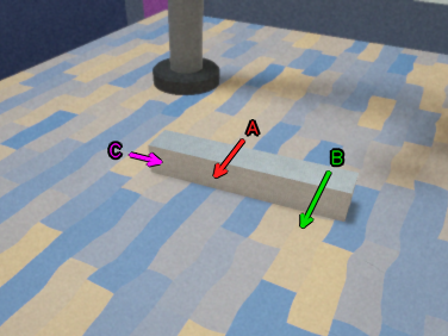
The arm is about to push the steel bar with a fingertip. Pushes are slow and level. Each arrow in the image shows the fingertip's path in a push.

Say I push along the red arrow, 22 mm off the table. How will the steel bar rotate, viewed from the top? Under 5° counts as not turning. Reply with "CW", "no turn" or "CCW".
CCW
